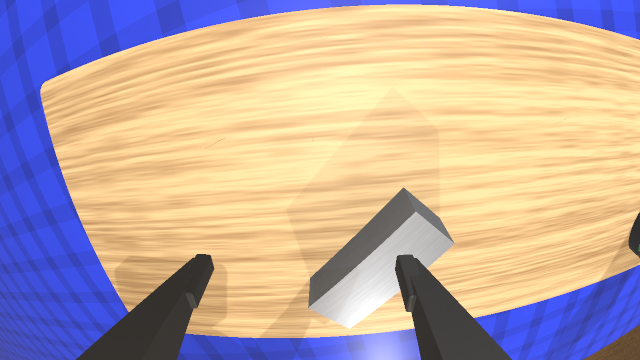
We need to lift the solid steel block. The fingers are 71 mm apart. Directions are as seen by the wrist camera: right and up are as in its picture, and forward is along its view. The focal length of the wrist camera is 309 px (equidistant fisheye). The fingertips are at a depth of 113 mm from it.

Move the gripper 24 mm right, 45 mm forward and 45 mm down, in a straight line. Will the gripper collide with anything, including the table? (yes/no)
no
